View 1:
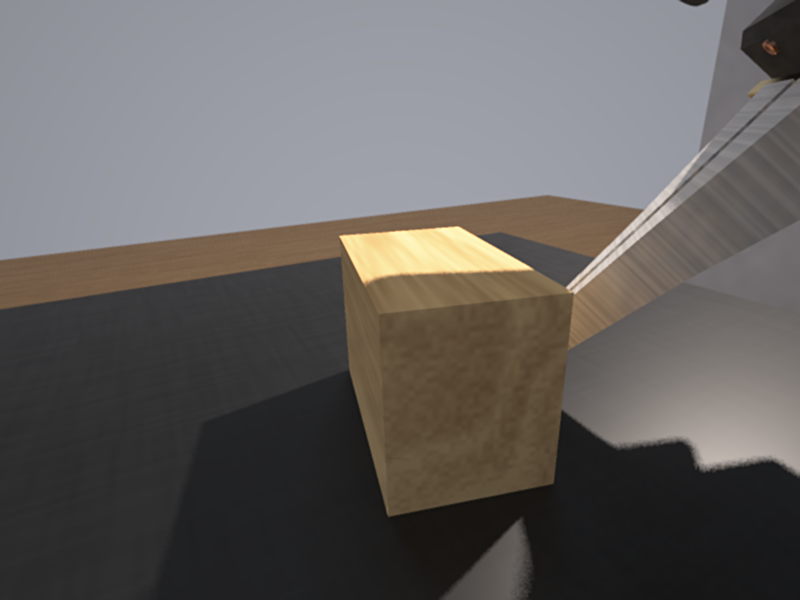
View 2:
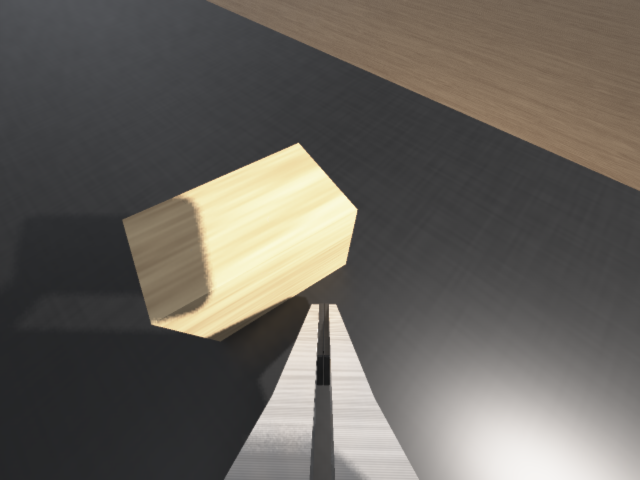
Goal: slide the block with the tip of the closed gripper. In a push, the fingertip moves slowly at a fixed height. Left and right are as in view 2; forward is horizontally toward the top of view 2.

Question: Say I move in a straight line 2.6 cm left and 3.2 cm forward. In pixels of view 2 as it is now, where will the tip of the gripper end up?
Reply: (276, 255)

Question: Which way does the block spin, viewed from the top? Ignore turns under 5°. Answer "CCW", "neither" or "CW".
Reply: CCW
